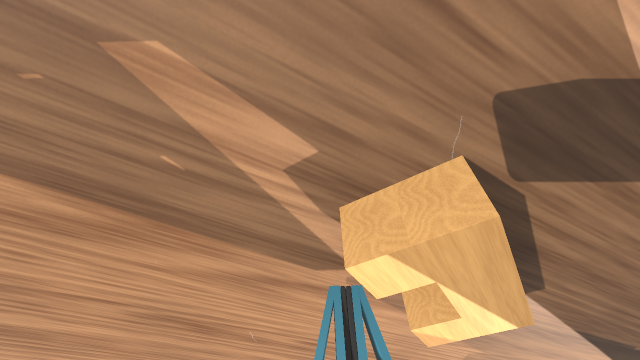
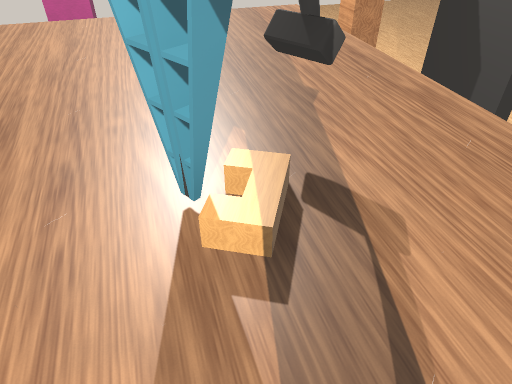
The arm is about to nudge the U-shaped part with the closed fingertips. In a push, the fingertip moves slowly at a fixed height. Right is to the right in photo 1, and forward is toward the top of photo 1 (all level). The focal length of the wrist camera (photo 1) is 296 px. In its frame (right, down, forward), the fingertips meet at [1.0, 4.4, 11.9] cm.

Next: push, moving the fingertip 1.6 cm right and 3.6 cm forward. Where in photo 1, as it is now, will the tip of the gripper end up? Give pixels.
[400, 232]

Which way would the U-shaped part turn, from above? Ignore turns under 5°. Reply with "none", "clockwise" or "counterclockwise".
clockwise
